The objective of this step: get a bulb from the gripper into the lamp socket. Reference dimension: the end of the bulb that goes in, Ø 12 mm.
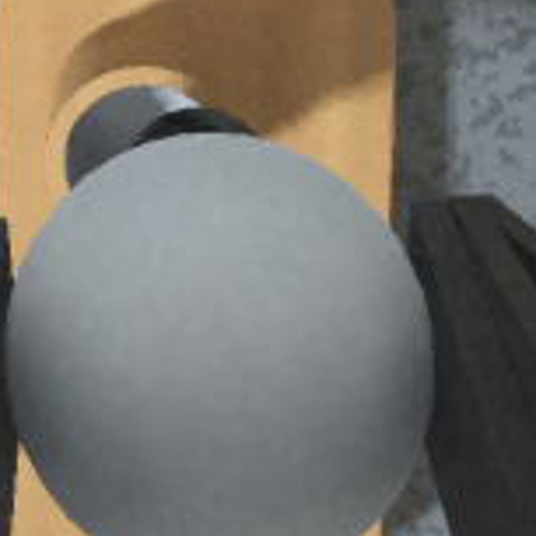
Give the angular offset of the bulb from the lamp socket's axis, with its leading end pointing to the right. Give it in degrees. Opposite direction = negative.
0
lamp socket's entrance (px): (144, 162)
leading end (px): (195, 174)
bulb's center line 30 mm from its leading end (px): (218, 375)
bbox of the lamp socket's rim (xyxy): [64, 85, 224, 237]
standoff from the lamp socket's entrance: 3 mm
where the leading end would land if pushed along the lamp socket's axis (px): (194, 161)
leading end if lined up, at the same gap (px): (144, 175)
